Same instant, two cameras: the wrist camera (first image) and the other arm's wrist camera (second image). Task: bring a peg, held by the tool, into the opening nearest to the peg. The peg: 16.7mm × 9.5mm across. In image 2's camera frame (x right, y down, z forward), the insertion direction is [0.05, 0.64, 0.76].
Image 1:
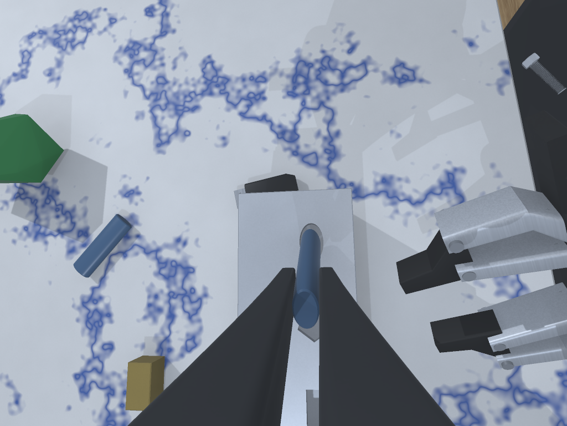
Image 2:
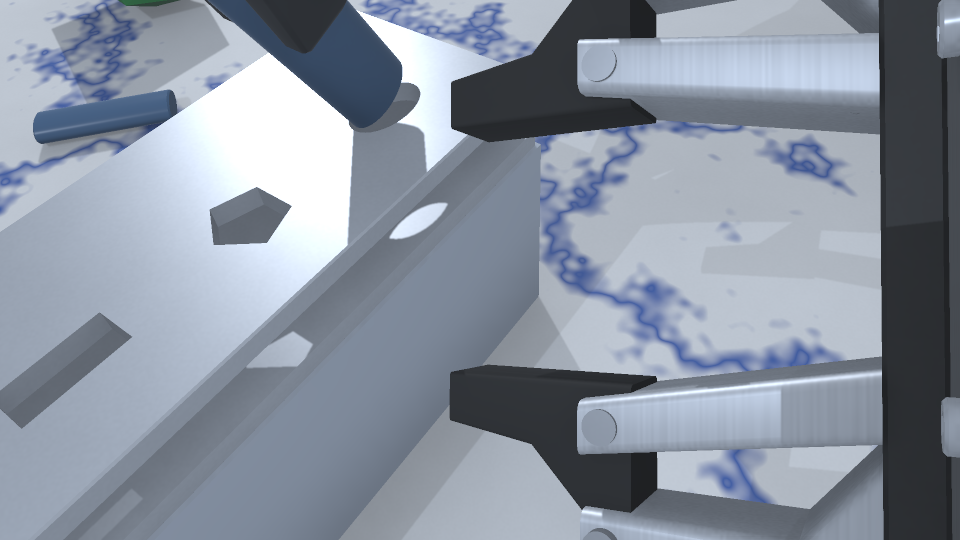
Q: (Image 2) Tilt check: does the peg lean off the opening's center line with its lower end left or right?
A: right

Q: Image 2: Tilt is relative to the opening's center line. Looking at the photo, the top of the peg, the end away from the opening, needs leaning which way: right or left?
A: right

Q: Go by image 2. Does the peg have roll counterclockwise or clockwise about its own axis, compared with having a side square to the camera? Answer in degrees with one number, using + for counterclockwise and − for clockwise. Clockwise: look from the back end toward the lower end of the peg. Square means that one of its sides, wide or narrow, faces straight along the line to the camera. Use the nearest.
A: +18

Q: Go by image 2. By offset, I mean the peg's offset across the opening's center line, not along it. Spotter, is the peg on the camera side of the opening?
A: Yes

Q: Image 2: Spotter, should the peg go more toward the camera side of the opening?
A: No

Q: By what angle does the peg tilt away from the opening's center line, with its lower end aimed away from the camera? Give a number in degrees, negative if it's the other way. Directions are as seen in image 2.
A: +22

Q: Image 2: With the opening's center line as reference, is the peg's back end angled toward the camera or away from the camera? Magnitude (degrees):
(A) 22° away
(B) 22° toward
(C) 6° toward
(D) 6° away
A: B

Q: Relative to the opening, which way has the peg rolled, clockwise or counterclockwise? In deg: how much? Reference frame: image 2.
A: 0°
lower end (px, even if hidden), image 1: (310, 244)
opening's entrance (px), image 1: (311, 242)
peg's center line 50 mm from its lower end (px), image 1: (305, 307)
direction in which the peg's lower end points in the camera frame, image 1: [0.11, -0.36, 0.93]
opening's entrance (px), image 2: (384, 106)
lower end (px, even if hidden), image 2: (377, 93)
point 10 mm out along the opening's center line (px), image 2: (377, 66)
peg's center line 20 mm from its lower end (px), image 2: (326, 43)
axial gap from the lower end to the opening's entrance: 4 mm
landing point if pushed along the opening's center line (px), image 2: (380, 109)
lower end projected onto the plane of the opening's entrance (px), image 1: (311, 244)
